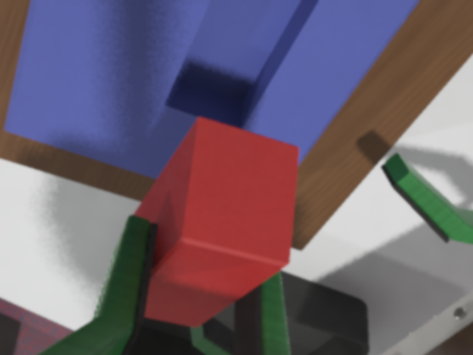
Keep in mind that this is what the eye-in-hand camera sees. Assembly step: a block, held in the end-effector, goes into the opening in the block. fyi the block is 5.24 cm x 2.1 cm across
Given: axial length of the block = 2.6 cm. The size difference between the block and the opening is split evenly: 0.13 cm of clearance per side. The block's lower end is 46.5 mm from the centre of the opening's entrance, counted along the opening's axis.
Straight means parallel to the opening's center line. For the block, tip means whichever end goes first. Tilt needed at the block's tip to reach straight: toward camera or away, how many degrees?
Away, 14°
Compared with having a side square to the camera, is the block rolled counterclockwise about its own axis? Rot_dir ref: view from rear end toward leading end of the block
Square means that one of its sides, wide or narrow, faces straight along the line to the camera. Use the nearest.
No
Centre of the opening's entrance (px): (240, 47)
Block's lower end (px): (205, 183)
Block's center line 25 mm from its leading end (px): (191, 289)
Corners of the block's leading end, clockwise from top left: (201, 116), (295, 145), (208, 232), (135, 214)
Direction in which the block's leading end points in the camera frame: [0.10, -0.94, 0.32]
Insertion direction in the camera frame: [0.05, -0.84, 0.54]
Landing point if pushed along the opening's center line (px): (220, 47)
